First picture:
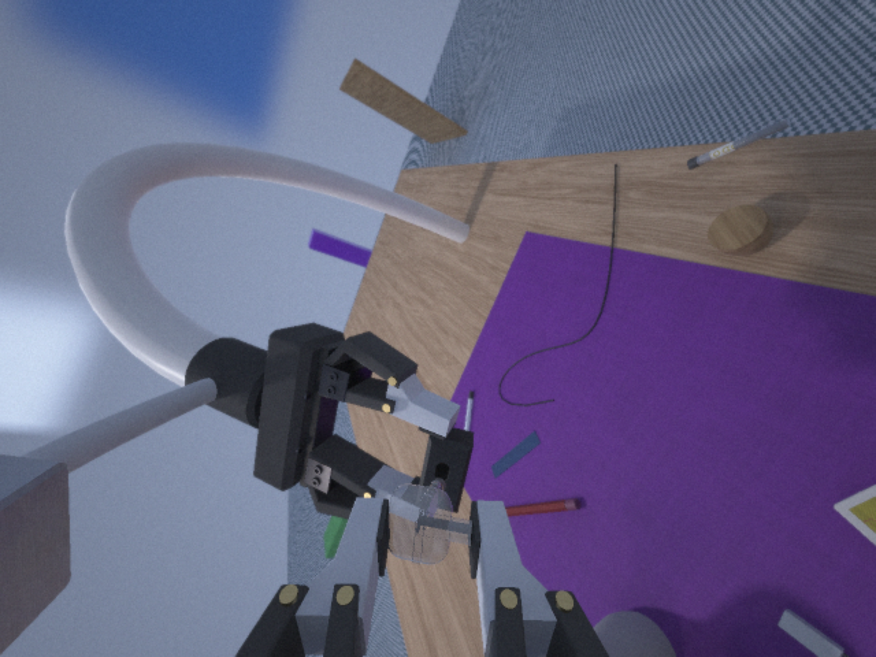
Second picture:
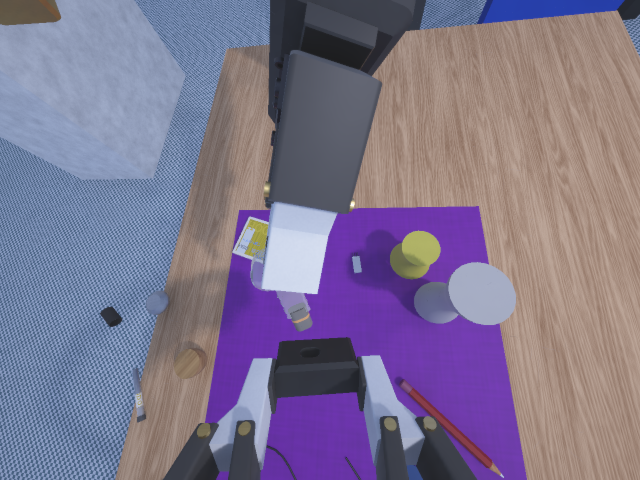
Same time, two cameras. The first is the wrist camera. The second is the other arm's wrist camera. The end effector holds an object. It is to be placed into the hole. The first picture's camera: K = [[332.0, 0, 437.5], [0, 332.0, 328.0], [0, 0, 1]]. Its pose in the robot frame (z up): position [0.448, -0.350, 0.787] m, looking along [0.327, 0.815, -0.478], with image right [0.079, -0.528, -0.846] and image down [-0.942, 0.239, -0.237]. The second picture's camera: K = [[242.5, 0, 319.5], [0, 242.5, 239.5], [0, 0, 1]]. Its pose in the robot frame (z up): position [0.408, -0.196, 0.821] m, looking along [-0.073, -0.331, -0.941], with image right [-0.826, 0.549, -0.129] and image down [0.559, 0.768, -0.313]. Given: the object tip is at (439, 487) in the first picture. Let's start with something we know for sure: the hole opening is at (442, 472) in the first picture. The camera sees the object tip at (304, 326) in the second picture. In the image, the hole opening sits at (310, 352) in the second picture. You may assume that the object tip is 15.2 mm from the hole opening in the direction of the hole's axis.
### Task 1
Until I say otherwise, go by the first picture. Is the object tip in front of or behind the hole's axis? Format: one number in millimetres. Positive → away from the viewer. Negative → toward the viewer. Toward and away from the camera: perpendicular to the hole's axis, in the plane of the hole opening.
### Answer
-2

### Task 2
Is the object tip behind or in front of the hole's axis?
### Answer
In front

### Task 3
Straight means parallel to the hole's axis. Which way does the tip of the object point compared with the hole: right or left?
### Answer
Right

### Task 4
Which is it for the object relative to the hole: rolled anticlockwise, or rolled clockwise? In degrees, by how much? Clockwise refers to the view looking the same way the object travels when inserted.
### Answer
9° anticlockwise

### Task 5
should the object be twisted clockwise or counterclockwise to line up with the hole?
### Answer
clockwise

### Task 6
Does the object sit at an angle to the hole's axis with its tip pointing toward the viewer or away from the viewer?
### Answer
Away

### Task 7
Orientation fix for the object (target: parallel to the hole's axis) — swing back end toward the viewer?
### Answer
No
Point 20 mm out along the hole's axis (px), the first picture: (437, 499)
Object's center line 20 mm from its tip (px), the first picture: (429, 505)
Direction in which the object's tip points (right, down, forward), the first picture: [0.20, 0.12, 0.97]
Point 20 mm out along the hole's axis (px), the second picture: (309, 316)
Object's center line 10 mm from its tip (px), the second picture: (297, 310)
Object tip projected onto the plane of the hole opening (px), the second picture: (305, 352)
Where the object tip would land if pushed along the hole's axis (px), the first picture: (442, 467)

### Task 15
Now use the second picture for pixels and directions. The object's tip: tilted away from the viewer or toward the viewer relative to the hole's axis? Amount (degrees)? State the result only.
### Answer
8° away

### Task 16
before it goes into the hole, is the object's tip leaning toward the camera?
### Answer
no
